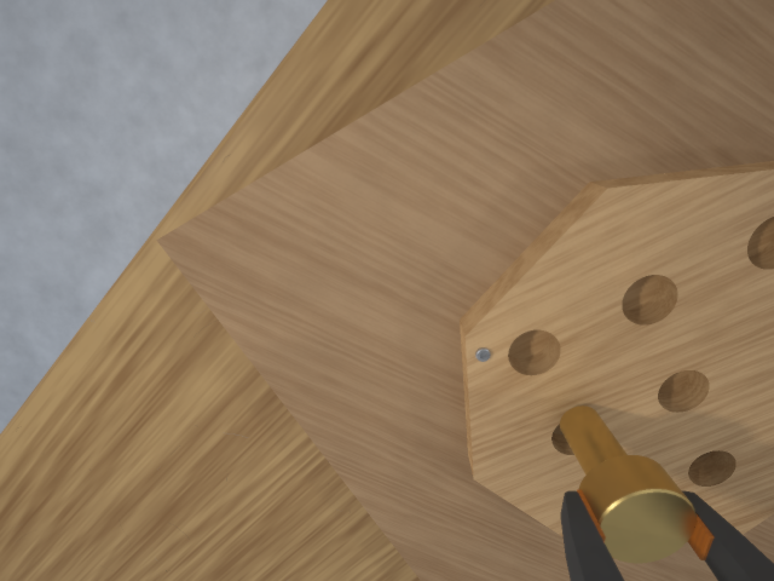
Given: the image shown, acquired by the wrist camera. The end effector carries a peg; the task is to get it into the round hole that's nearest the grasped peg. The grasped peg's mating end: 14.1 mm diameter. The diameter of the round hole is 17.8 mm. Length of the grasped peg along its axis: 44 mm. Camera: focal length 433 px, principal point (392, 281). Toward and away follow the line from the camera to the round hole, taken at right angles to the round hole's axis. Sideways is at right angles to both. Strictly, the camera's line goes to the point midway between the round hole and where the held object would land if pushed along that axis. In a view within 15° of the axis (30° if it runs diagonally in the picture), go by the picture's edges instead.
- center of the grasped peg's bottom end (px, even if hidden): (578, 420)
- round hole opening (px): (575, 436)
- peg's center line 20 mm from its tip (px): (603, 461)
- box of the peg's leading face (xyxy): [561, 406, 594, 433]
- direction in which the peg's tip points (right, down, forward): [0.00, -0.34, 0.94]
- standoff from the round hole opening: 2 mm
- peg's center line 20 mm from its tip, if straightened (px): (603, 462)
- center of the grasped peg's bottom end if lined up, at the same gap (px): (577, 439)
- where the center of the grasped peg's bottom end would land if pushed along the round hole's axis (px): (576, 417)

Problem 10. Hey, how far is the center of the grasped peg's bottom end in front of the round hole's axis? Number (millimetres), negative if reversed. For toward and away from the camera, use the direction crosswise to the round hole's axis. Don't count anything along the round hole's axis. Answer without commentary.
8

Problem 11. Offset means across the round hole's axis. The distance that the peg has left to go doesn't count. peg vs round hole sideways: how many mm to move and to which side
4 mm, left

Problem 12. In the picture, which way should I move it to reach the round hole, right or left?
left
